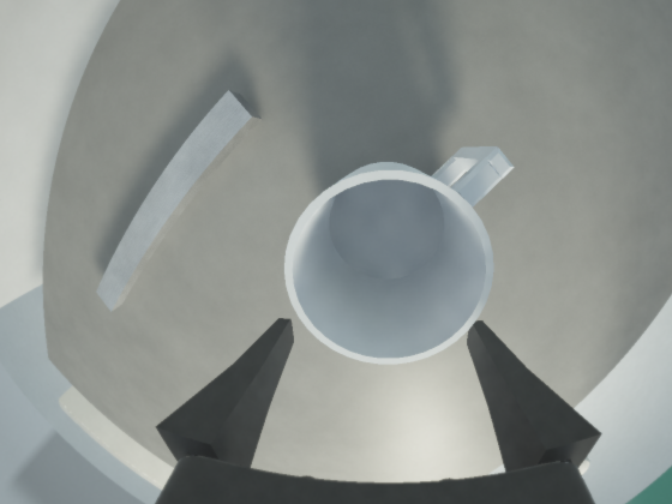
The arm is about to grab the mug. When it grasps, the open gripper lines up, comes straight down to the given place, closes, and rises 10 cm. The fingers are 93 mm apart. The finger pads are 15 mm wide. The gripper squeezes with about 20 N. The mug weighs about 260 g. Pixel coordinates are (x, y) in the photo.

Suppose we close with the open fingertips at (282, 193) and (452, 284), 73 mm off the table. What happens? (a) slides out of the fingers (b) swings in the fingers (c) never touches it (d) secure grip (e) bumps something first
e
